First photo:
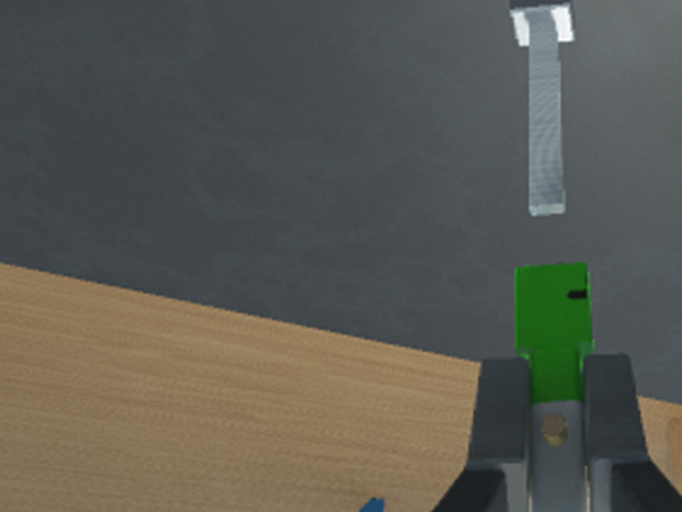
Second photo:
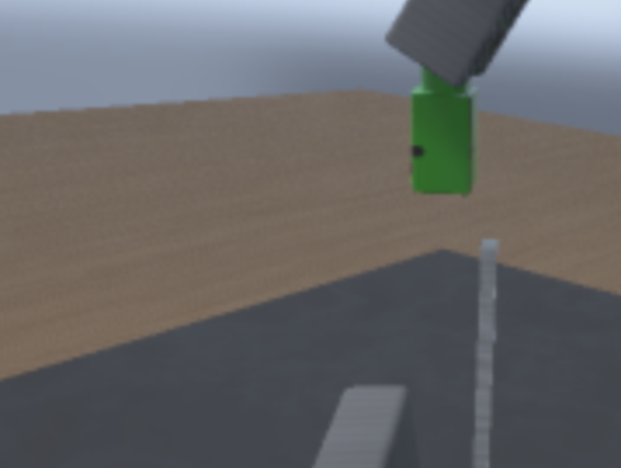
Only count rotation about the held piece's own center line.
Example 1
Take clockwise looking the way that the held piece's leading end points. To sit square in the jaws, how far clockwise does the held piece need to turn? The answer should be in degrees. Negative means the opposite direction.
5

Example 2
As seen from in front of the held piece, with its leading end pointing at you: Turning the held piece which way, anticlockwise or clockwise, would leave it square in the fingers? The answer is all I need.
anticlockwise
